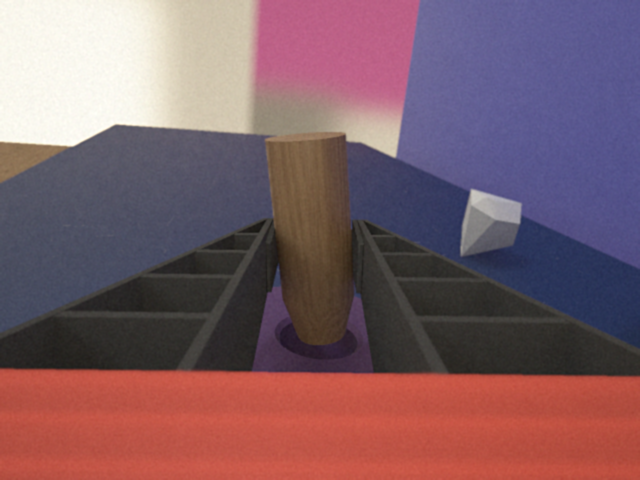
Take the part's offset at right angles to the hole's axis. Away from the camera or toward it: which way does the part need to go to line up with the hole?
away

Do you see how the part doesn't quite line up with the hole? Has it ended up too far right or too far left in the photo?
It's ended up too far right.

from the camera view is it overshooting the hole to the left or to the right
to the right

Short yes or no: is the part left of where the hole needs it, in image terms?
No

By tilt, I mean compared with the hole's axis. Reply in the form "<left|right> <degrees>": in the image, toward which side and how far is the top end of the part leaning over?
left 10

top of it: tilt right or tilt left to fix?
right

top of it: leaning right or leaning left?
left
